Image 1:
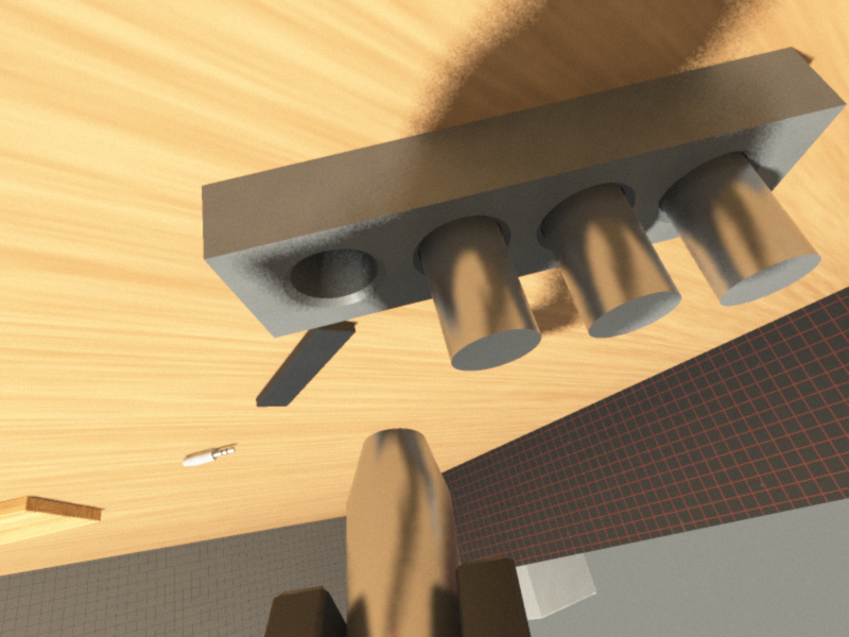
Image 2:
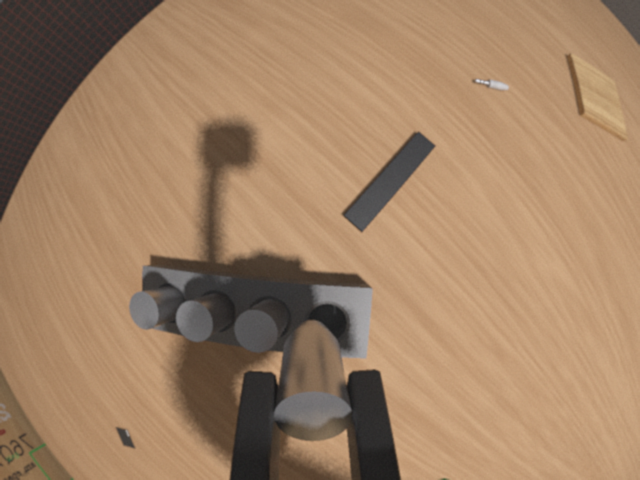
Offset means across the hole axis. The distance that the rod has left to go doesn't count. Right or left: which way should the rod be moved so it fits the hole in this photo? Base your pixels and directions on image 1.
left
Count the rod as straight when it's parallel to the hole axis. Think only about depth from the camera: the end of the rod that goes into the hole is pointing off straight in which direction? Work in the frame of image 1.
Away from the camera
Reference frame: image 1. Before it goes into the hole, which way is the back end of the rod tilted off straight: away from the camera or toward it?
The back end is tilted 13° toward the camera.
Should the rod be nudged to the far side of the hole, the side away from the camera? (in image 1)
No
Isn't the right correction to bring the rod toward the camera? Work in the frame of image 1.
Yes
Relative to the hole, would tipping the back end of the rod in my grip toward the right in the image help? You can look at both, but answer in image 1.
Yes
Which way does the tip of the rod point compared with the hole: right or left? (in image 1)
Right
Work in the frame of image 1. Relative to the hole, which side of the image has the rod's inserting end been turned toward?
Right
